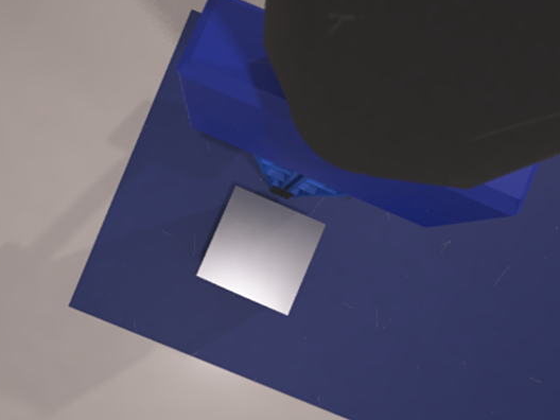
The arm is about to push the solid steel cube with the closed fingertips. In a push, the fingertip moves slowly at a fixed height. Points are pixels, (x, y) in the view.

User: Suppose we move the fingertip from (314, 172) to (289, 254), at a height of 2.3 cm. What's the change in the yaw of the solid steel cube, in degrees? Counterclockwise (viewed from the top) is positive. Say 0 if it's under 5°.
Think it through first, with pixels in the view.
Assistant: In the view, it goes mostly down.
The center of mass is at (257, 250).
The push's line passes right of the center of mass.
Pushing down, right of the center of mass, turns it clockwise.
Answer: -16
